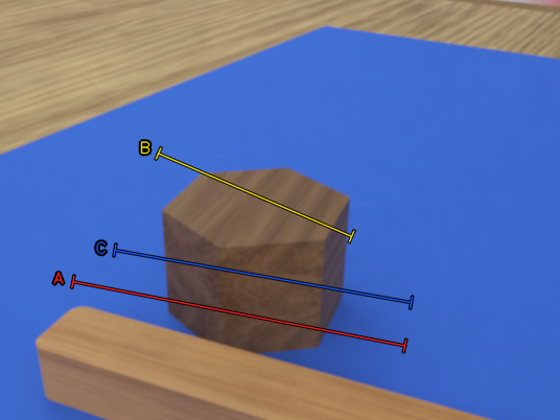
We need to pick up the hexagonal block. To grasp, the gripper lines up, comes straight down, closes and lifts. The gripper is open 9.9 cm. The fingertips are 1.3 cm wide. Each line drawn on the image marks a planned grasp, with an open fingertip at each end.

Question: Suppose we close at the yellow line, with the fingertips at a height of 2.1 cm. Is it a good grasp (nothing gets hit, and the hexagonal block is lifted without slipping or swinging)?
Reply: No
